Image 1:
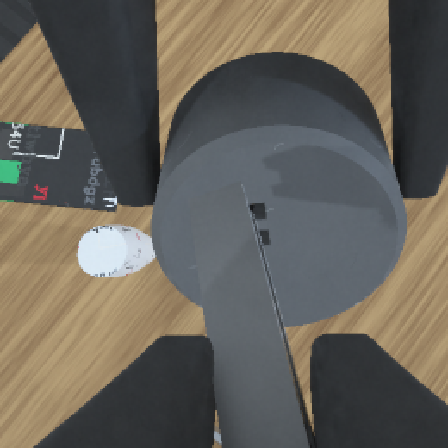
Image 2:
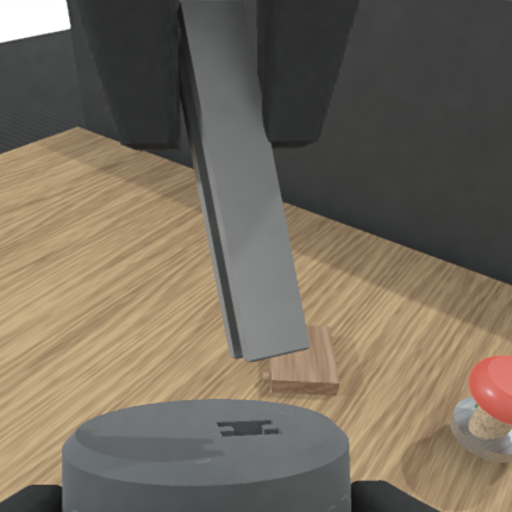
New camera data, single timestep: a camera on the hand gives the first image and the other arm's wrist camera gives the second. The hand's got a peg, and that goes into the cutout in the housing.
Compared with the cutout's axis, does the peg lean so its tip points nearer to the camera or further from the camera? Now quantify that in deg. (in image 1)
further, 1°
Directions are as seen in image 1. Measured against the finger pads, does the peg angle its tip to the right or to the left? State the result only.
left
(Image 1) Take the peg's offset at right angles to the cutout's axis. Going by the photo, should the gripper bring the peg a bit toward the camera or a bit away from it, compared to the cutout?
A bit away from the camera, 13 mm.
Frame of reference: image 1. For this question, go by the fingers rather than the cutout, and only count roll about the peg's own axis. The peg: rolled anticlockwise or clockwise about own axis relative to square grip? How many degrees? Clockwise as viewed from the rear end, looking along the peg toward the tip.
anticlockwise, 16°
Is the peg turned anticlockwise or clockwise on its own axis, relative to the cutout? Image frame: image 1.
anticlockwise
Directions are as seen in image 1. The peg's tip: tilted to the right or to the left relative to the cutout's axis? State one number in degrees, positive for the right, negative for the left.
-10
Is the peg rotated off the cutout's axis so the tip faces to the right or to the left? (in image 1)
left
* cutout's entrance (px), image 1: (240, 227)
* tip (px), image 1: (222, 209)
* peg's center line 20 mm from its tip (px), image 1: (243, 312)
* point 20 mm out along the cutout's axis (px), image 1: (238, 318)
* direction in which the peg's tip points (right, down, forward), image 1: [-0.19, -0.43, 0.88]
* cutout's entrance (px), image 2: (248, 427)
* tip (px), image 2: (268, 354)
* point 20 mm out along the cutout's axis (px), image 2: (245, 297)
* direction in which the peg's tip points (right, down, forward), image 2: [0.19, 0.98, -0.01]
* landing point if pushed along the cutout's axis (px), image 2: (271, 453)
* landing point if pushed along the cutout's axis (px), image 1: (226, 160)
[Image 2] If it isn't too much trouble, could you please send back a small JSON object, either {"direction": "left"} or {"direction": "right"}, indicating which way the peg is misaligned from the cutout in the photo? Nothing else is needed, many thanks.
{"direction": "right"}
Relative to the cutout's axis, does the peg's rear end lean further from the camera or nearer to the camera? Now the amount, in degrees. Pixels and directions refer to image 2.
nearer, 1°
